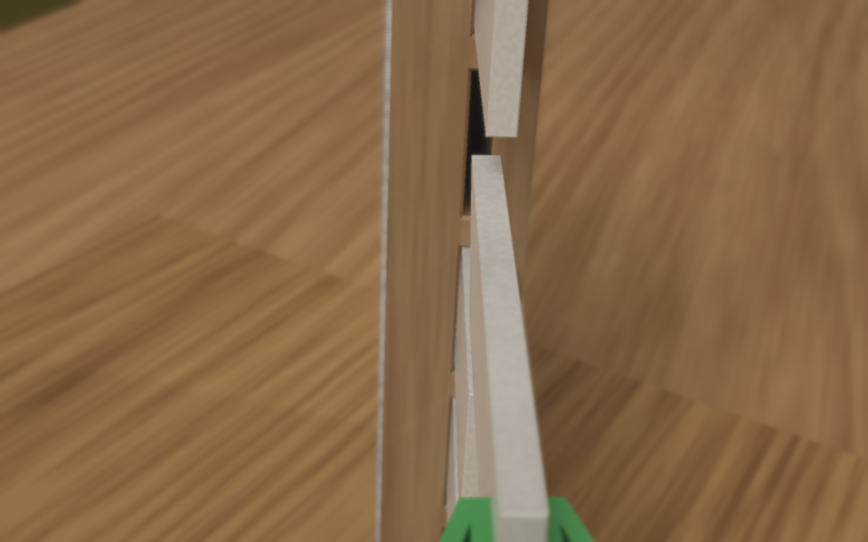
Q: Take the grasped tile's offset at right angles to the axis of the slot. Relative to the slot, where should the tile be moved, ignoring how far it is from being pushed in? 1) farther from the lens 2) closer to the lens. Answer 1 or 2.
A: 2
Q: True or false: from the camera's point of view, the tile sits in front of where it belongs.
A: False
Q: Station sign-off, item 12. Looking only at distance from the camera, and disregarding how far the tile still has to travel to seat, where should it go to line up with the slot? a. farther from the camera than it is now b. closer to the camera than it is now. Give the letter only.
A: b
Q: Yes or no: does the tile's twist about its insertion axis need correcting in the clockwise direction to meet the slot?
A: Yes
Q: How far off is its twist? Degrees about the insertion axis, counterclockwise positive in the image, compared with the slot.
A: +2
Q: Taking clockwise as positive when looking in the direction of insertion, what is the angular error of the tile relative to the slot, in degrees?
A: -2°
